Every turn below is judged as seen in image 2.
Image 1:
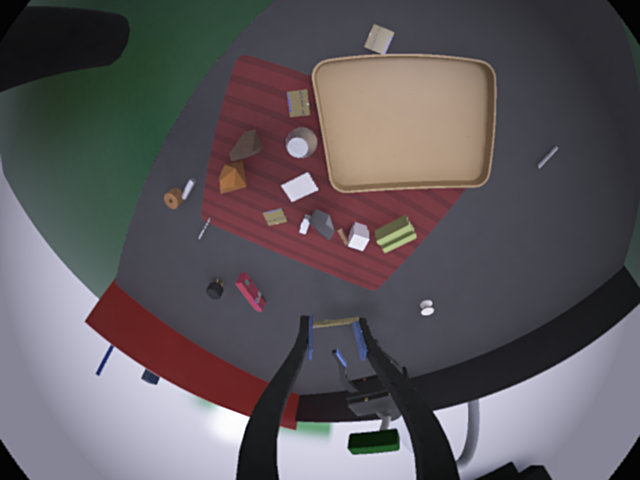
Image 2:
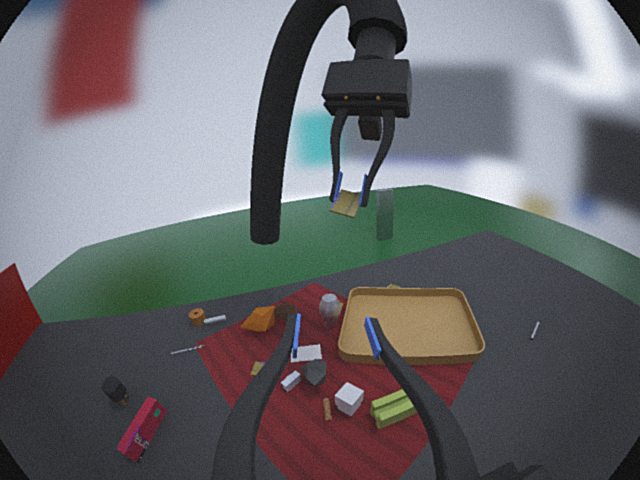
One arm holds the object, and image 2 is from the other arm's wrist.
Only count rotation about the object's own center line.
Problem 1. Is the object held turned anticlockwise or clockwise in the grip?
clockwise
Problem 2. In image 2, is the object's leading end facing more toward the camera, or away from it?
toward
